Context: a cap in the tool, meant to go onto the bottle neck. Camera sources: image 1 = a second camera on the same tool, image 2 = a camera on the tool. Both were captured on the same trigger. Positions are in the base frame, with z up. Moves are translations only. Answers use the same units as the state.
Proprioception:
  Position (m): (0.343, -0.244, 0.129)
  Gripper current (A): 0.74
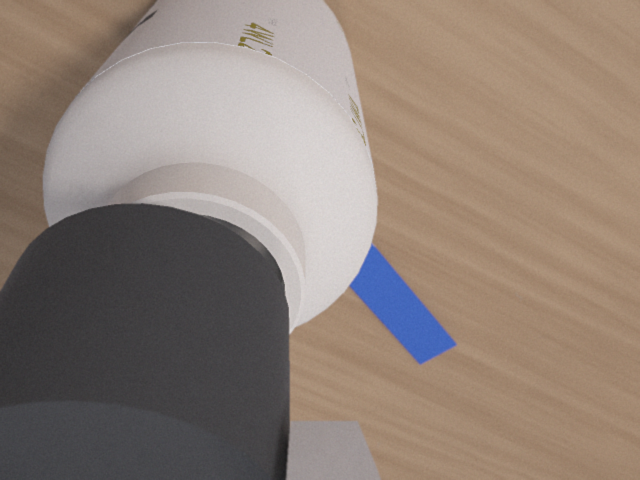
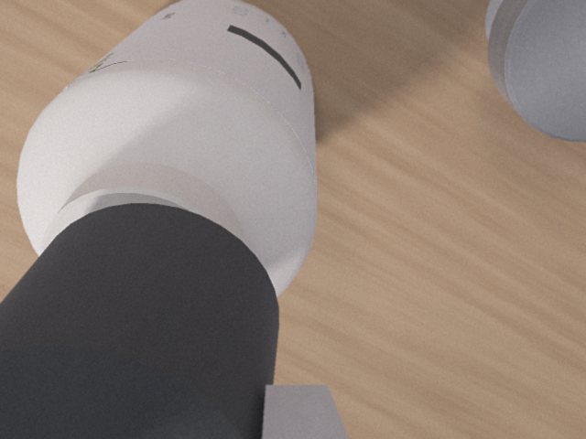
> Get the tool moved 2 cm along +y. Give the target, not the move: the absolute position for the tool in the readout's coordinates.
(0.343, -0.224, 0.129)
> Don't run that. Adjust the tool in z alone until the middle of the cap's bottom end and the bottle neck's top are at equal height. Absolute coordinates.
(0.343, -0.244, 0.122)
